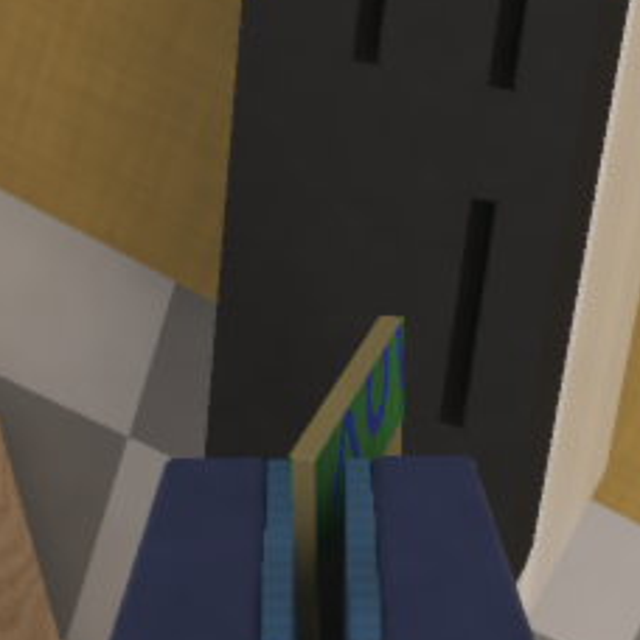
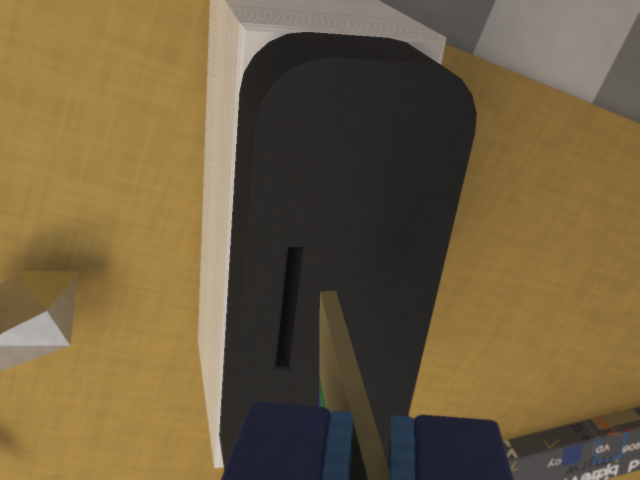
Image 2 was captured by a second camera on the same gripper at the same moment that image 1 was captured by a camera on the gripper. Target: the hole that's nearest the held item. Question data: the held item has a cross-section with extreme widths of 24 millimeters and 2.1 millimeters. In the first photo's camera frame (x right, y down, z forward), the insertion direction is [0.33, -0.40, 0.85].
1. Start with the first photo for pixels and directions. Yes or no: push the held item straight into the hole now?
No. Swing the held item's rear end 5° left, pivoting on its leading end. Turn it 6° clockwise, as seen from its rear end. Shift the held item 0.0013 m right and 0.0052 m up in the image. Then guide it straight in.
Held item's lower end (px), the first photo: [391, 437]
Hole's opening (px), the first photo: [465, 317]
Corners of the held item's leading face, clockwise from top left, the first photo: [381, 314], [404, 316], [400, 554], [379, 552]
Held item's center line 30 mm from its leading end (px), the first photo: [310, 586]
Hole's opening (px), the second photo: [289, 311]
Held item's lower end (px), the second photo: [326, 362]
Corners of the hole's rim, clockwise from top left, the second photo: [288, 248], [304, 247], [289, 367], [276, 368]
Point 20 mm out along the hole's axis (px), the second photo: [316, 391]
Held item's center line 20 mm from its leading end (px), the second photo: [353, 476]
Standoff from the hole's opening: 0.0202 m
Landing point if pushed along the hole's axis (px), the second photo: [296, 284]
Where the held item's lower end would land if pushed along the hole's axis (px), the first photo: [451, 364]
